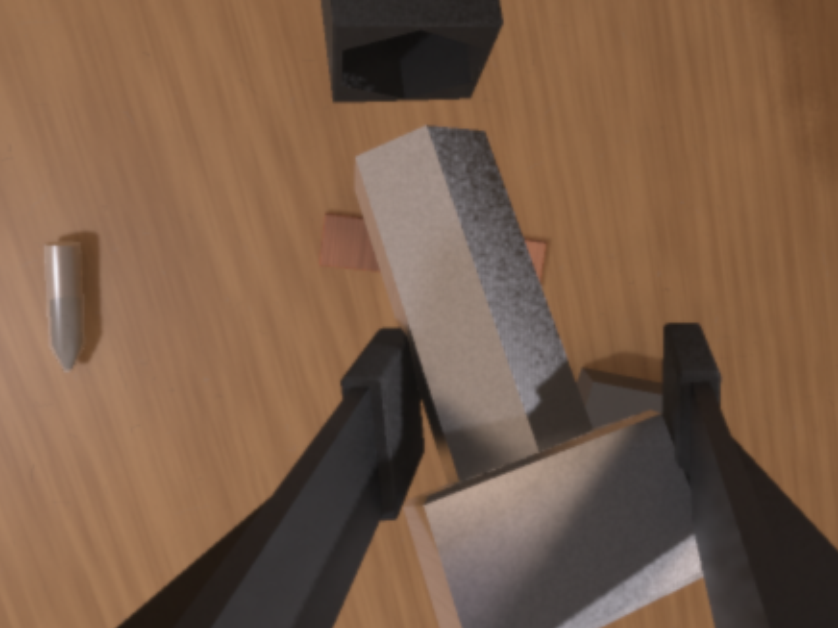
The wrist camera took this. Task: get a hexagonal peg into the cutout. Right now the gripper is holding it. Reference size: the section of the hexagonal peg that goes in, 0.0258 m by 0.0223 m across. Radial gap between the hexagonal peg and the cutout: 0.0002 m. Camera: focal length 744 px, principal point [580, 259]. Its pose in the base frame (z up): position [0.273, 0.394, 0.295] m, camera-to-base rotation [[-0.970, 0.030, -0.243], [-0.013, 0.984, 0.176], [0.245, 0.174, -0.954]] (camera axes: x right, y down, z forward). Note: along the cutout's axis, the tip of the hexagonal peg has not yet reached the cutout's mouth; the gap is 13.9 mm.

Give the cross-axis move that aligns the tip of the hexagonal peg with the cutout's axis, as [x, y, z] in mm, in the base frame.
[-0.5, -2.6, 6.7]

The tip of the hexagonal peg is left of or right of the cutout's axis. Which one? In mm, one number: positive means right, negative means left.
-1

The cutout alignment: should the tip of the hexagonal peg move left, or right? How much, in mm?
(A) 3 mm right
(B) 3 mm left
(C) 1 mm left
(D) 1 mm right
D

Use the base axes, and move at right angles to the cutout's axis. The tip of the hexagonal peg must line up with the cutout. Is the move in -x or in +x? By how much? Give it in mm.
0 mm

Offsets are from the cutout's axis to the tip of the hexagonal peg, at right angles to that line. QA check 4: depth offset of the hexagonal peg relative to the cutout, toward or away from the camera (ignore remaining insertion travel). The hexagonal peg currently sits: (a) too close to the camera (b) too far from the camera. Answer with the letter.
b

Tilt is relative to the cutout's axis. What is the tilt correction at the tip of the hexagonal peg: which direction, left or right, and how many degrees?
Right, 10°

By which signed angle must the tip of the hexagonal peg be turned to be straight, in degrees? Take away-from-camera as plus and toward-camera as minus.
-5°
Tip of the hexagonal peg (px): [418, 159]
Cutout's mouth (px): [412, 67]
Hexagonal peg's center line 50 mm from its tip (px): [511, 434]
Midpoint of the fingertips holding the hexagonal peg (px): [541, 389]
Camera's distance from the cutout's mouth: 13.3 cm
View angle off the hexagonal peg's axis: 67 degrees
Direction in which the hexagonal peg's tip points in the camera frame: [-0.34, -0.92, 0.20]
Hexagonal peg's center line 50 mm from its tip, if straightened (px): [458, 448]
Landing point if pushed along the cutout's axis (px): [408, 85]
